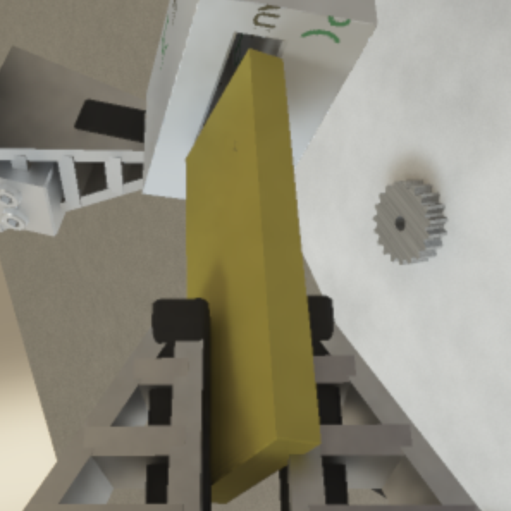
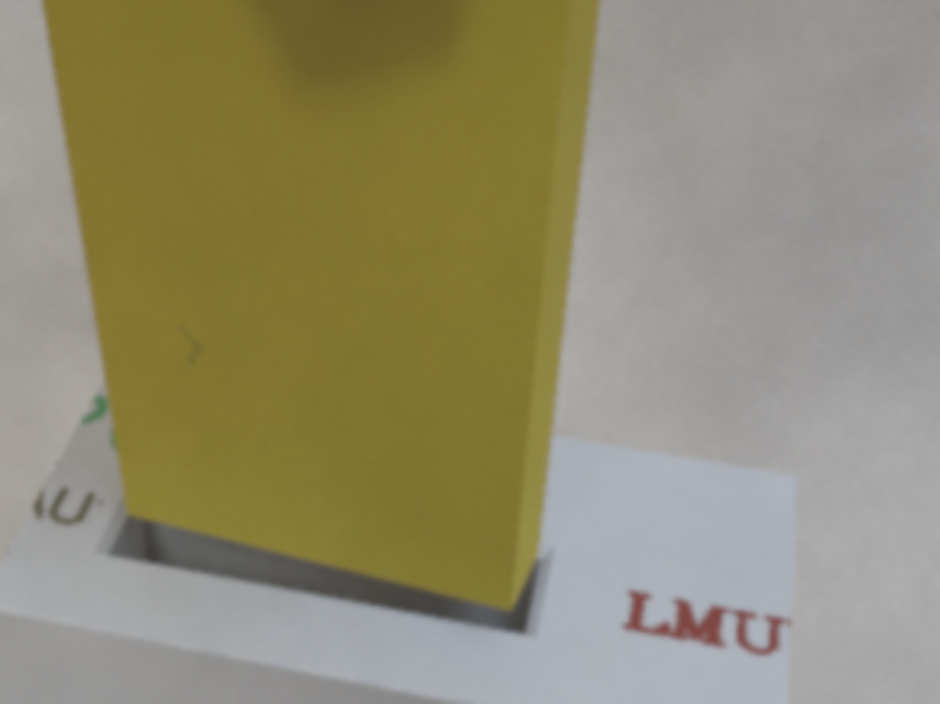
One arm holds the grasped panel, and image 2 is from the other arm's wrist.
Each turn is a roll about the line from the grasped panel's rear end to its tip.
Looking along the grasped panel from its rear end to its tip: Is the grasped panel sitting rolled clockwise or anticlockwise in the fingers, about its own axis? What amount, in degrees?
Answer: Clockwise, 26°

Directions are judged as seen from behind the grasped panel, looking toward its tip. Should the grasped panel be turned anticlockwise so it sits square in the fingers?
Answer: Yes

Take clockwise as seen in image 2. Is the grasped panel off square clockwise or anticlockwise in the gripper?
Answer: Clockwise

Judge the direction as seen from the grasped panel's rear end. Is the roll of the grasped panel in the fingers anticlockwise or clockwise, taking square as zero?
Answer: Clockwise
